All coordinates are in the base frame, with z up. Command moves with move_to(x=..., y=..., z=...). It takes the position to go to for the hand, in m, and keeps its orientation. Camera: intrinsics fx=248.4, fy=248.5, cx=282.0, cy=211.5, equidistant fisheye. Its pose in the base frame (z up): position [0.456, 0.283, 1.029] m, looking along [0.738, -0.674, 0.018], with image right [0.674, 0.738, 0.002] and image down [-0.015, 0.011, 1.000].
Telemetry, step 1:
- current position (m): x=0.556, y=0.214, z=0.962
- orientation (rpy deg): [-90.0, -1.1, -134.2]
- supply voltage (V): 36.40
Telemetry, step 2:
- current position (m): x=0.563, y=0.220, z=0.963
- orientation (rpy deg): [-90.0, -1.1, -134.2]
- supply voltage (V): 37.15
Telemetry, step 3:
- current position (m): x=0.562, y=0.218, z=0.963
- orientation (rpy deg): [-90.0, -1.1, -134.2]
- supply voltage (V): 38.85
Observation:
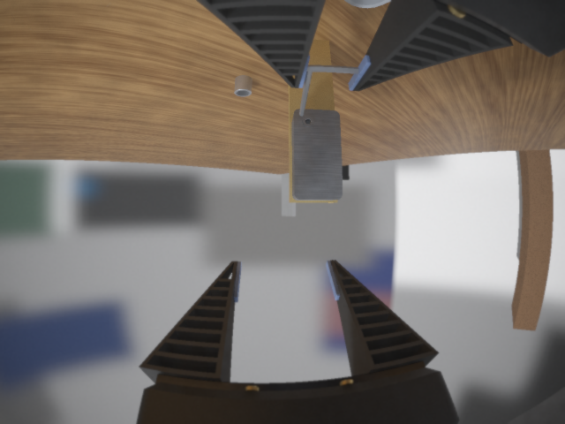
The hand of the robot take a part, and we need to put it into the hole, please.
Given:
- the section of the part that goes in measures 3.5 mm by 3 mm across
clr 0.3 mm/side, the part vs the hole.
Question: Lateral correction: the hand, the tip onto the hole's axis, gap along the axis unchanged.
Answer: move_to(x=0.566, y=0.222, z=0.968)
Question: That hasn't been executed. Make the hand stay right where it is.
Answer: move_to(x=0.562, y=0.218, z=0.963)
